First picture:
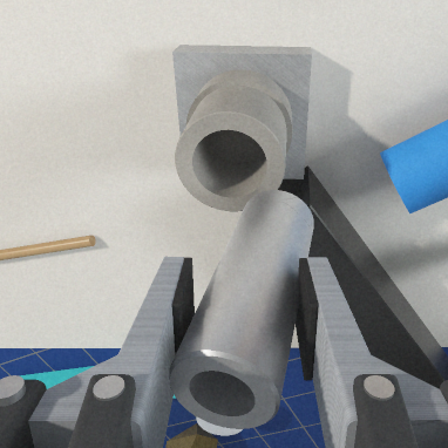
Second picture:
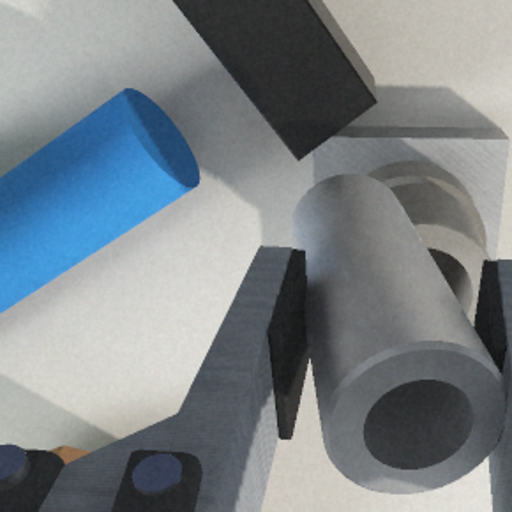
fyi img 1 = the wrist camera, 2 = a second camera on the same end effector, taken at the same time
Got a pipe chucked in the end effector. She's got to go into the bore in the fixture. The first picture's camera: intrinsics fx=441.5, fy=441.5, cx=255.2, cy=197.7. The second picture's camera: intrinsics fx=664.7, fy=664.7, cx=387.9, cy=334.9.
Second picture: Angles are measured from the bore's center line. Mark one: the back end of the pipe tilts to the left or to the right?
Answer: right
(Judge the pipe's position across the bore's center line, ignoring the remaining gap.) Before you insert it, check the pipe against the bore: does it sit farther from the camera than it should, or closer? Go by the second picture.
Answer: Closer
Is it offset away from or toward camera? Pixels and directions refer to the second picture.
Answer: Toward
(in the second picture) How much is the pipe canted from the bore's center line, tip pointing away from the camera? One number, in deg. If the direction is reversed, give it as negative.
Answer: -1
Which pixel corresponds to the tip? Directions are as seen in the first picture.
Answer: (277, 221)
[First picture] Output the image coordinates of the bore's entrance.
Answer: (229, 165)
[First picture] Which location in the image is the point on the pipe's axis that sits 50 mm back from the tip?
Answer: (239, 341)
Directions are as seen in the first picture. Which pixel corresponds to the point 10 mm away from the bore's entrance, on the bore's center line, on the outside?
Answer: (225, 180)
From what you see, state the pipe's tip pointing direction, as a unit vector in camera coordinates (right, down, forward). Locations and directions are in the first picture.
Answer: [0.22, -0.49, 0.84]
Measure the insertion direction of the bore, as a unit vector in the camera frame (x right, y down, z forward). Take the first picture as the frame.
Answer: [0.08, -0.51, 0.86]
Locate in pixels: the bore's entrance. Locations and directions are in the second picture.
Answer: (419, 296)
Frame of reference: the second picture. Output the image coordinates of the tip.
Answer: (348, 230)
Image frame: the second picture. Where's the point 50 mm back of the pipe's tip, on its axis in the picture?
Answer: (396, 364)
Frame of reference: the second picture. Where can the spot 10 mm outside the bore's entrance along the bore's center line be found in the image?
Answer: (423, 318)
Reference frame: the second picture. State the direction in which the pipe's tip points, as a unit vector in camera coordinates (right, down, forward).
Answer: [-0.18, -0.50, 0.84]
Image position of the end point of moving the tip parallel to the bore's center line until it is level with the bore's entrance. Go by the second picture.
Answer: (349, 222)
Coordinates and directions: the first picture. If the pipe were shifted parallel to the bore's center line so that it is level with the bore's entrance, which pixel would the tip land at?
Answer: (278, 214)
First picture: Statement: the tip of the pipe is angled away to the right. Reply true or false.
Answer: true
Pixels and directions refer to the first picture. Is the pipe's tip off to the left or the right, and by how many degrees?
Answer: The right, 8°
